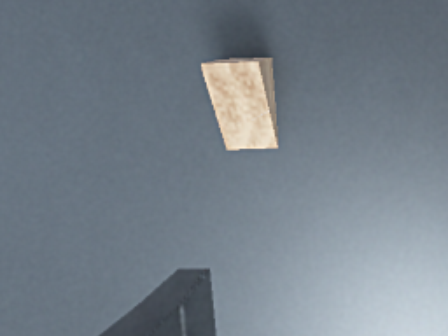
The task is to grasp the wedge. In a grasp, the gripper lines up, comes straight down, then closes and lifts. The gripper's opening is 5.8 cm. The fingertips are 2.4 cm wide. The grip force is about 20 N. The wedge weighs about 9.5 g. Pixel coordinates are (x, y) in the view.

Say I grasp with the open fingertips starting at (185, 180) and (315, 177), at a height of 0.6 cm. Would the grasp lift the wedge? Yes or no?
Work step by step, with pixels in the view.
Way in: clear.
Between the pads: nothing. They close 0.6 cm to the side of it.
Answer: No
